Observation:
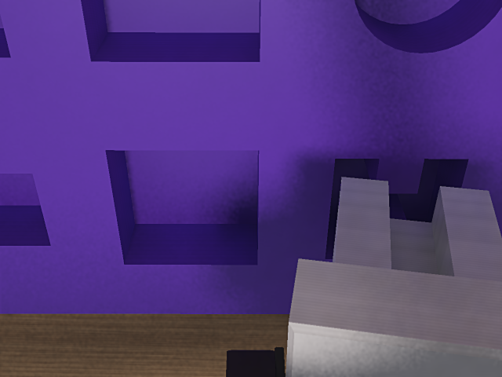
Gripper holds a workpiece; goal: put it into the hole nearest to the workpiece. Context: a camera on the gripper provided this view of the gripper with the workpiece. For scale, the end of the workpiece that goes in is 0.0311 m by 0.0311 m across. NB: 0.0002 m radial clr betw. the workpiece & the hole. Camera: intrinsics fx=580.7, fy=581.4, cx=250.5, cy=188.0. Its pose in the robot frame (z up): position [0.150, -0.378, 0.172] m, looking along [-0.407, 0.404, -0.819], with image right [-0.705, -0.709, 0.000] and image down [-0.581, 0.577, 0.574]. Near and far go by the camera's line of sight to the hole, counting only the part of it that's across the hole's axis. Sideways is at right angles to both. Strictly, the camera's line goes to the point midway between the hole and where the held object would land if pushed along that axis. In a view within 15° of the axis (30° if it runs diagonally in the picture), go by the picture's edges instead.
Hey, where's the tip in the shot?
(402, 235)
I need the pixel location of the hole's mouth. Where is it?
(392, 212)
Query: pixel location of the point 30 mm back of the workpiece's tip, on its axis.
(409, 334)
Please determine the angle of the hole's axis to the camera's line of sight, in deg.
39°
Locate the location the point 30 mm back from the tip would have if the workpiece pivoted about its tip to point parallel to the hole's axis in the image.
(436, 335)
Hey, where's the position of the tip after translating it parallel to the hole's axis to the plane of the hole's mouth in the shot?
(393, 207)
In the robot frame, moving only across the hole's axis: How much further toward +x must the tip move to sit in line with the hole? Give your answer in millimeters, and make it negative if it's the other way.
-1
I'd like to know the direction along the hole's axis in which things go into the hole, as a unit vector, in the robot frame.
[0.00, 0.00, -1.00]
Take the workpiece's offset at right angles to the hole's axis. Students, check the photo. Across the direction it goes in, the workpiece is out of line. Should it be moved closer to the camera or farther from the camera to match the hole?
Farther
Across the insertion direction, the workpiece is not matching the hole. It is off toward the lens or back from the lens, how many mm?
Toward the lens, 1 mm.
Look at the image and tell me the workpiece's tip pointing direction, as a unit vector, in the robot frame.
[-0.11, -0.13, -0.99]
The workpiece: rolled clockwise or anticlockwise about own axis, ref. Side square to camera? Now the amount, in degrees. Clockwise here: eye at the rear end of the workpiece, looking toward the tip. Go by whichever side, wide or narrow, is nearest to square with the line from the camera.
clockwise, 11°
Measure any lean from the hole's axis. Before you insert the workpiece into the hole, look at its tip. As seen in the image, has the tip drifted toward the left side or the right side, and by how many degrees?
The right side, 9 degrees
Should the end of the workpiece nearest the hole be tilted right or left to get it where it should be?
left
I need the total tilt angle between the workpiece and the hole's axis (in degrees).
10°
